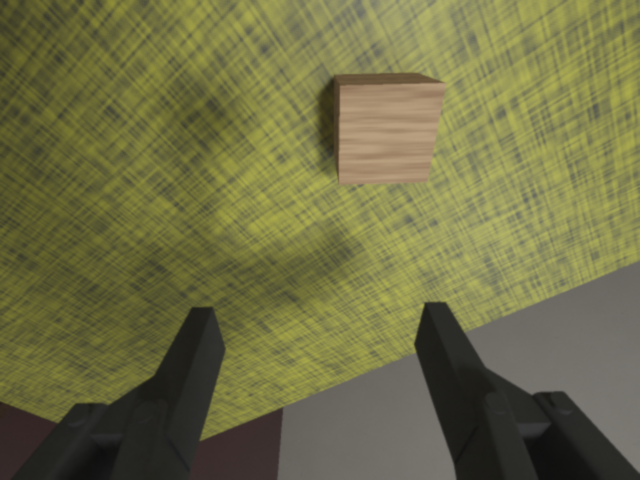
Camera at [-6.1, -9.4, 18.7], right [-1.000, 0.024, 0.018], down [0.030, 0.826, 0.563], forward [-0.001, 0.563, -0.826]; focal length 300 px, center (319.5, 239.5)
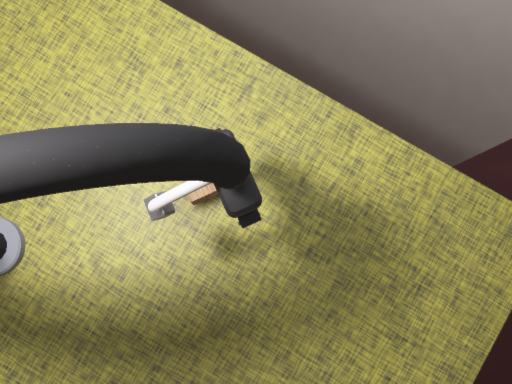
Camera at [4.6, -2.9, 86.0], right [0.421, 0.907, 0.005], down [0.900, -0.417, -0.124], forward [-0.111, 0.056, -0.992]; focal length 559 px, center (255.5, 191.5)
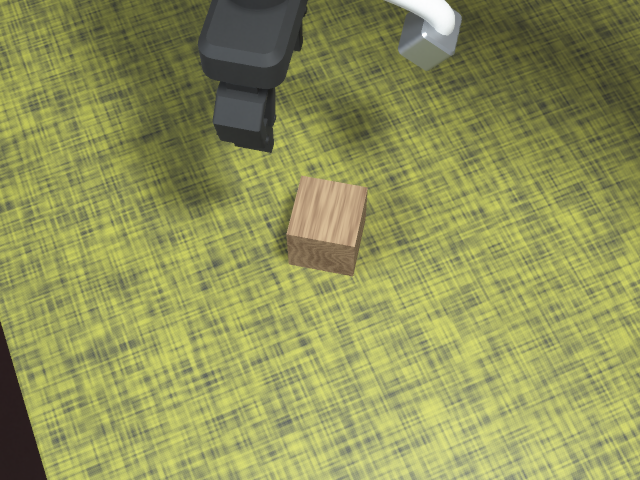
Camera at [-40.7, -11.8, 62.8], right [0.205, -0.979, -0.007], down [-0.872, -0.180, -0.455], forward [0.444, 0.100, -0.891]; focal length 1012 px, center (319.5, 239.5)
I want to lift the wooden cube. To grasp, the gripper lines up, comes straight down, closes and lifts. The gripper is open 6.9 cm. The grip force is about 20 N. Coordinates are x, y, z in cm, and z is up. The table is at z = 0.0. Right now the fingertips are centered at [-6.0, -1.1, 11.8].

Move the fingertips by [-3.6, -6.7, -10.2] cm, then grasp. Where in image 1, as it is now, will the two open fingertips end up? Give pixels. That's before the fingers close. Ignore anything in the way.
[316, 75] and [453, 73]

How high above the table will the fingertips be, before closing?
1.6 cm

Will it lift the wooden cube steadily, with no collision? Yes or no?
Yes

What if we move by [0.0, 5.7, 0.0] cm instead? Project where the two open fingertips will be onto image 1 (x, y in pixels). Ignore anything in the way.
[246, 411] and [398, 407]

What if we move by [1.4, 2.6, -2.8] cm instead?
[217, 318] and [363, 315]

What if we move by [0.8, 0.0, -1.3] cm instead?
[207, 302] and [387, 298]

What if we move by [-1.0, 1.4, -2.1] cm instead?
[263, 309] and [423, 306]

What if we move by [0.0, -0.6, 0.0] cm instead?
[216, 316] and [422, 312]

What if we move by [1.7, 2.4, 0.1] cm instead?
[188, 373] and [366, 369]

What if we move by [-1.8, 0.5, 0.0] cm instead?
[272, 337] and [466, 332]
